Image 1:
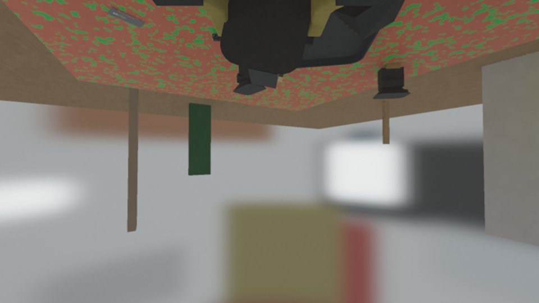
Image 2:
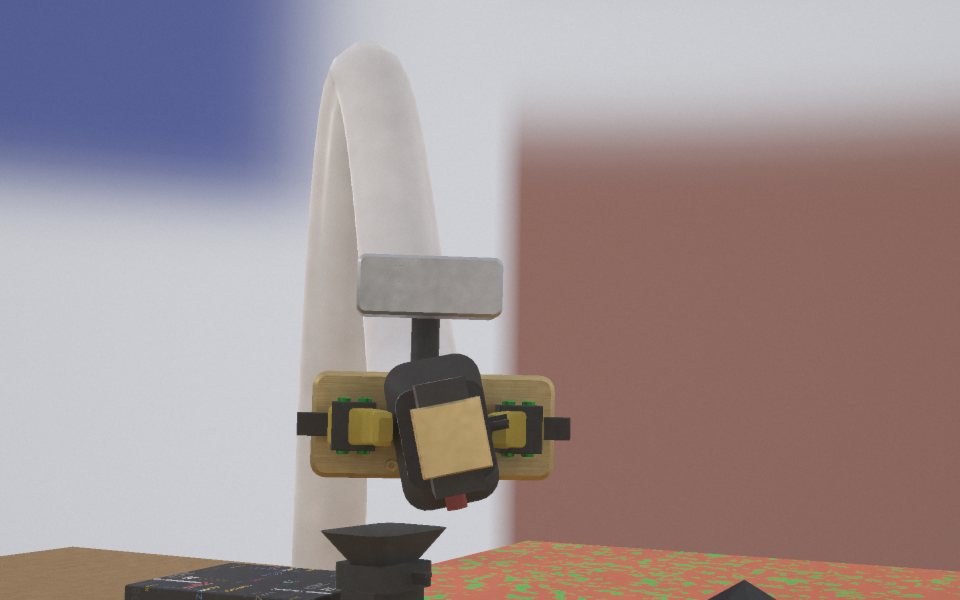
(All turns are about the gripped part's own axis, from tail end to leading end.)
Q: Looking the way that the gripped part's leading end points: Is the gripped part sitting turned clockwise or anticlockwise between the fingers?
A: clockwise
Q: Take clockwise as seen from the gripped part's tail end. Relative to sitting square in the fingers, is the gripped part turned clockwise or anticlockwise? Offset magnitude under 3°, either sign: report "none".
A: clockwise
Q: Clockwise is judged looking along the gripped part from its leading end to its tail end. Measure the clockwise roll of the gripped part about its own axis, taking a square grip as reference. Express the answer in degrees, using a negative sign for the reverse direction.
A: -12
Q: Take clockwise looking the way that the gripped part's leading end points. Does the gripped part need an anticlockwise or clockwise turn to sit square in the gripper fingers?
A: anticlockwise
